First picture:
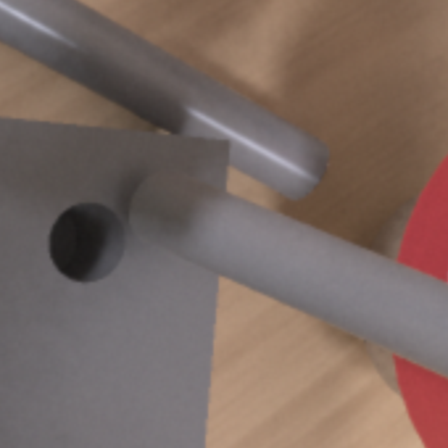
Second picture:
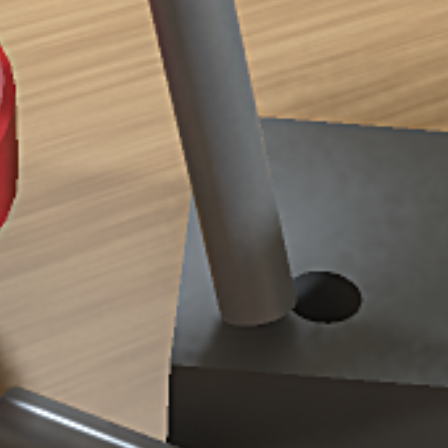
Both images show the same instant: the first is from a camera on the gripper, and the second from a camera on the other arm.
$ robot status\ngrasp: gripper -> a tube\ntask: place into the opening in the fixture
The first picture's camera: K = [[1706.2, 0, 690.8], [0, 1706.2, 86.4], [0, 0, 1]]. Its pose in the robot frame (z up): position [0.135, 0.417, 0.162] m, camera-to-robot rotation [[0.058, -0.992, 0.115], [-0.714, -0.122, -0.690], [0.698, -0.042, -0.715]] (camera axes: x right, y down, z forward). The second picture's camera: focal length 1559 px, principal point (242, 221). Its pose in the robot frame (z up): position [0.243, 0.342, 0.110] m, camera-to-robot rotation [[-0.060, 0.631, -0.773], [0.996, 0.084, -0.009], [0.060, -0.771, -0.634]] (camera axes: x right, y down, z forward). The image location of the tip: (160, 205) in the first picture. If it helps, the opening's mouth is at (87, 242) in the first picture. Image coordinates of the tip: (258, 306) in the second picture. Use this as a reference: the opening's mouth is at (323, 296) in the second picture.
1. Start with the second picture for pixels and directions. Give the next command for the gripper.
Tilt the tube's tail end 16° to the right and 15° nearer to the camera, pivoting on its tip. Shift the tube 6 mm to the right and 4 mm further from the camera. Then slide it straight in.
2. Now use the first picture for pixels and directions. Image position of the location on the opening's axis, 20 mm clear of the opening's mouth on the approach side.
(197, 248)
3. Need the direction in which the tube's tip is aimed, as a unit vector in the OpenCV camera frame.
[-0.82, -0.25, 0.51]
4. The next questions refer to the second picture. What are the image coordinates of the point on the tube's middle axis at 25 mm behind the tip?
(200, 43)
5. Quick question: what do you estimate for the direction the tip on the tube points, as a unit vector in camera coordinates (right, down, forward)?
[0.20, 0.90, 0.38]
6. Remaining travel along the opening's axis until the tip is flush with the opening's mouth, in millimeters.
1 mm
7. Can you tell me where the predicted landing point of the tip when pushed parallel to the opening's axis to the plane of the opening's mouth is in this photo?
(257, 318)
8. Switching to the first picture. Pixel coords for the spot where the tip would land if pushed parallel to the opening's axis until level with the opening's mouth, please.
(152, 205)
